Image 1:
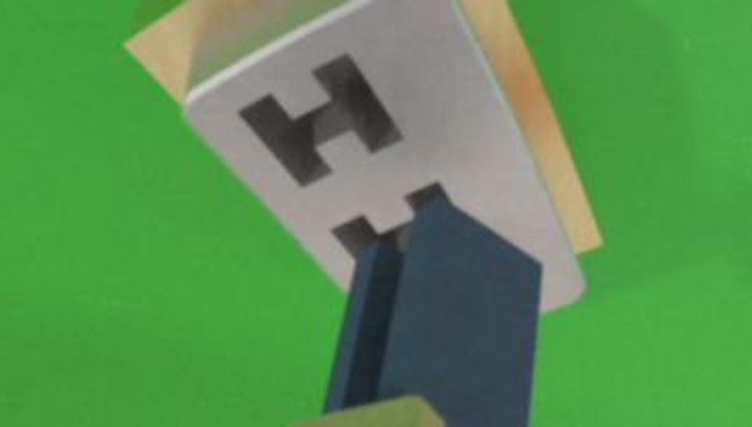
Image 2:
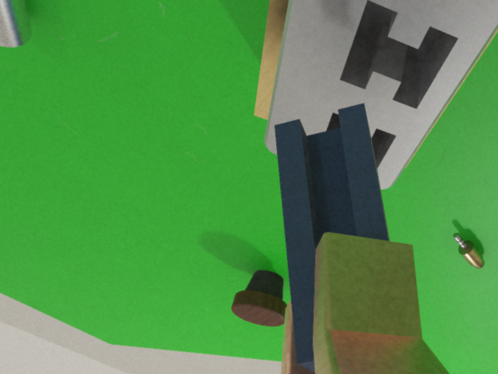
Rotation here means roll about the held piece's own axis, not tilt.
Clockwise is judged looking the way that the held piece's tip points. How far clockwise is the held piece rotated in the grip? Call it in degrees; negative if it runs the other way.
-27
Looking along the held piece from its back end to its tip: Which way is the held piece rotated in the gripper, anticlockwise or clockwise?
anticlockwise
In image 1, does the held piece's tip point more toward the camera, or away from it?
away
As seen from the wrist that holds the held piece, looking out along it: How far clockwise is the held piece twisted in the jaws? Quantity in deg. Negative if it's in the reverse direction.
-27
